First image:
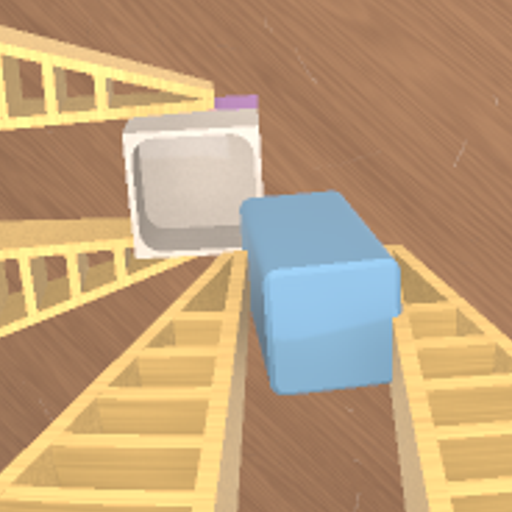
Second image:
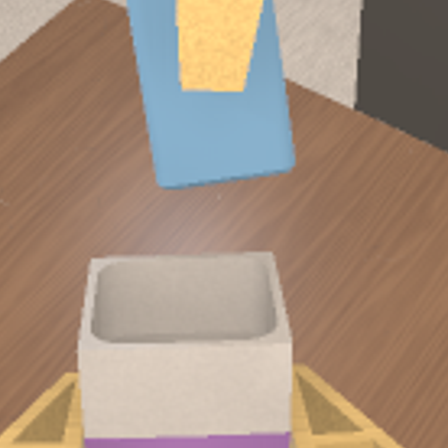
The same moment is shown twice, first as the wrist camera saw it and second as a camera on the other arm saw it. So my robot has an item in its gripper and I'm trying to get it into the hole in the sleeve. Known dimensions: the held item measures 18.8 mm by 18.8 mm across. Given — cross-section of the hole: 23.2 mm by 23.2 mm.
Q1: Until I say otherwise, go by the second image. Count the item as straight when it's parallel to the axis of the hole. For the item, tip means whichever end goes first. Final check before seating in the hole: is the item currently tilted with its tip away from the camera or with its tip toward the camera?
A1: It is tilted with its tip 5° toward the camera.
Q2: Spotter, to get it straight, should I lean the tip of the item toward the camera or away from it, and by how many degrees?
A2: Away from the camera, 5°
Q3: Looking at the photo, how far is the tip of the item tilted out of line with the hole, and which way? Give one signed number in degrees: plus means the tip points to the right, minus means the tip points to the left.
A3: 7°
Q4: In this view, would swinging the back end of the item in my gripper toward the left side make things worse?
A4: Yes
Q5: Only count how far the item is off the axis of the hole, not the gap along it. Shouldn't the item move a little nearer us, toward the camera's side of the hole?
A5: Yes
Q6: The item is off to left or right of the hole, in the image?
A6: Right
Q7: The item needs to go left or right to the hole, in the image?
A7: Left
